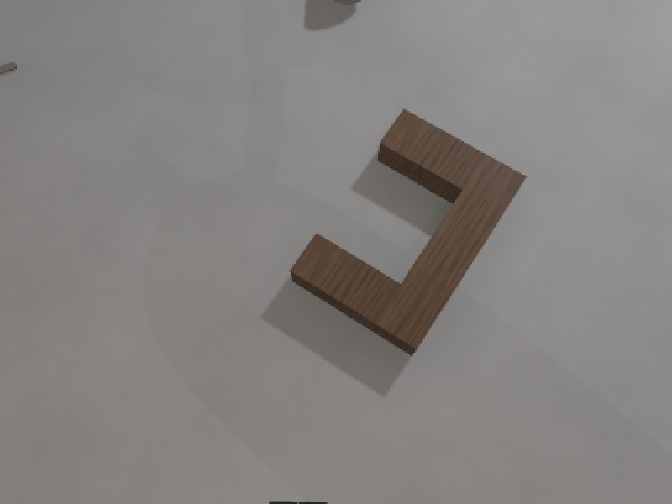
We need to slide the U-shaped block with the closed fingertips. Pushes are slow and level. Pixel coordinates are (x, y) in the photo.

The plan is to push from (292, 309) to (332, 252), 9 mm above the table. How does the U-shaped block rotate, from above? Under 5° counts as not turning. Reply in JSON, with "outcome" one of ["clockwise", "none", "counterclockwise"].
{"outcome": "clockwise"}
